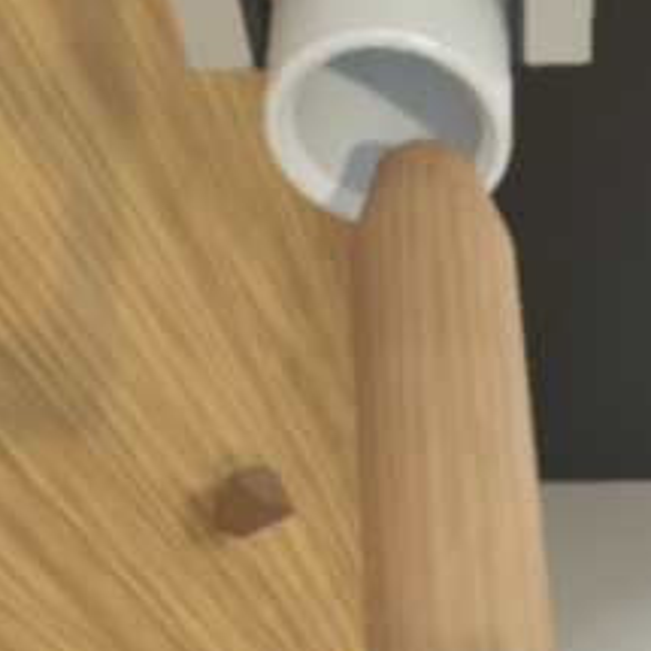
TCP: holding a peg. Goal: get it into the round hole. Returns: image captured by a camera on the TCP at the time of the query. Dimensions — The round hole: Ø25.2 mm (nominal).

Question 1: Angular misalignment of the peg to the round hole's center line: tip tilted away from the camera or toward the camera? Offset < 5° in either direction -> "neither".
neither

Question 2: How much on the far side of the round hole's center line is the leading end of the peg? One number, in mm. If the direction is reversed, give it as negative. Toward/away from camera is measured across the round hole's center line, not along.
+5
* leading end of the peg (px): (425, 180)
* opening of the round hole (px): (388, 142)
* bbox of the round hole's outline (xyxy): [293, 60, 482, 211]

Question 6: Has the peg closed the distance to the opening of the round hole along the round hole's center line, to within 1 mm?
yes
